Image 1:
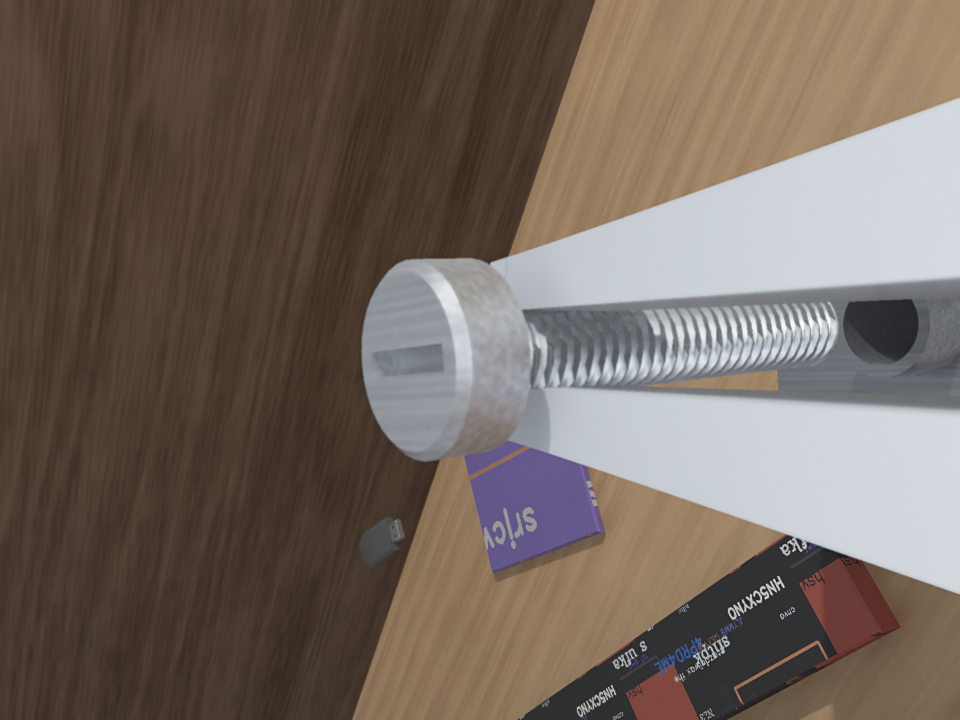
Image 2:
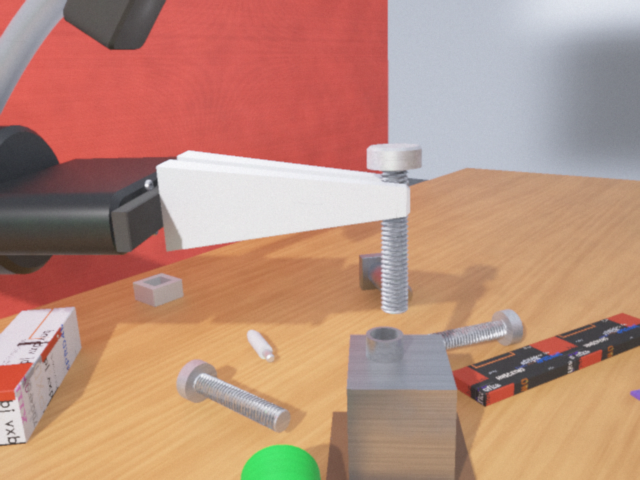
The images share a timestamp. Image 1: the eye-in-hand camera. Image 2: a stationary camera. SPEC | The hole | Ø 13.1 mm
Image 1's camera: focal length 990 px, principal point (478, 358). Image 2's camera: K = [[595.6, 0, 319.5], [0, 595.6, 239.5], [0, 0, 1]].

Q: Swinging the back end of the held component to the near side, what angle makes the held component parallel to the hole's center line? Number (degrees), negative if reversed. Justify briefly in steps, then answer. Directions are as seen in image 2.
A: If it were straight, the held component would be seen about 67° from end-on
It's seen about 70° from end-on
Its back end leans 70 - 67 = 3° to the far side, so its tip points to the near side
=> 3
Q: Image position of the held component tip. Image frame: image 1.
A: (808, 327)
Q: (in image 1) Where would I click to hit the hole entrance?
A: (879, 324)
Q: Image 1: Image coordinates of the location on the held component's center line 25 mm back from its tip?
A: (696, 337)
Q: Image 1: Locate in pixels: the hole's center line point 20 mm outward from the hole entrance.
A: (799, 325)
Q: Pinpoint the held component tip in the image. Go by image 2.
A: (394, 309)
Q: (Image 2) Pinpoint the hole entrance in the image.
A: (384, 334)
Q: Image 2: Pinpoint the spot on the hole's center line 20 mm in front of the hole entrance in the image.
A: (384, 292)
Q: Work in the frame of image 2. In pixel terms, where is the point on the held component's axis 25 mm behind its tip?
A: (394, 255)
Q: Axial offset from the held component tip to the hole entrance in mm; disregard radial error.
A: 11.7 mm
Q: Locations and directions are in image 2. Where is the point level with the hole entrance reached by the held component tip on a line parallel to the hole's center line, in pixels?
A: (394, 333)
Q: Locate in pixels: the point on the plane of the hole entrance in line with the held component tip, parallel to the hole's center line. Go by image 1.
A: (853, 326)
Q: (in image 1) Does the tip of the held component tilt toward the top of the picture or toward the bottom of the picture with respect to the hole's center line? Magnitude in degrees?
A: 2° up
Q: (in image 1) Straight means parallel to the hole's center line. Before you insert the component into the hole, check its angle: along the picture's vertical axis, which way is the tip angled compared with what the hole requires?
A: Up
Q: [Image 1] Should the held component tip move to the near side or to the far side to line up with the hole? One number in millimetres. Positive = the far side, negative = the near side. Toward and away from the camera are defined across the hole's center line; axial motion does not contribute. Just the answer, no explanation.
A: -4.6
